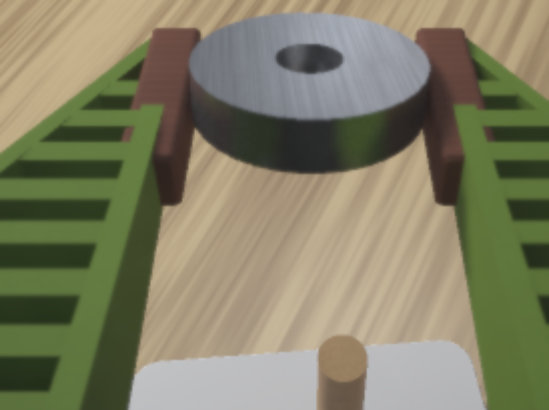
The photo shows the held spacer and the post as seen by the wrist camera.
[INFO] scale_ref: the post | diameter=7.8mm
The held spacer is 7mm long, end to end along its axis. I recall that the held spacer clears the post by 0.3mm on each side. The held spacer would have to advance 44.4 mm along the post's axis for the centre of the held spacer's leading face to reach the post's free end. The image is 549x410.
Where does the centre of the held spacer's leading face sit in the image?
(308, 108)
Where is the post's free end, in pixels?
(342, 357)
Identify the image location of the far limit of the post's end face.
(342, 334)
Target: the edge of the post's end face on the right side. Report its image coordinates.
(367, 358)
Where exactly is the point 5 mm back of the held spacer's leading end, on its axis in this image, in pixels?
(309, 73)
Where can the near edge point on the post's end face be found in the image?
(342, 381)
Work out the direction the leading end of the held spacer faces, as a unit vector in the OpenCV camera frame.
[-0.02, 0.90, 0.43]
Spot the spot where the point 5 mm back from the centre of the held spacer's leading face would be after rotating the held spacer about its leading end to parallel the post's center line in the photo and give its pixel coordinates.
(308, 78)
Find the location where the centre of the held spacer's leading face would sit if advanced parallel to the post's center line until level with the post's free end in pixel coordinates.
(308, 311)
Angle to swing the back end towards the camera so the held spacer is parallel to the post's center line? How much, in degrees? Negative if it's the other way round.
+12
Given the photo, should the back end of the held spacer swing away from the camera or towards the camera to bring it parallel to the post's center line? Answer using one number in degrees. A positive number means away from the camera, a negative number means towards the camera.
-12
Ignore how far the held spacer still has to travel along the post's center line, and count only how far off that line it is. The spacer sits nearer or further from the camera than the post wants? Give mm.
Further, 7.8 mm.
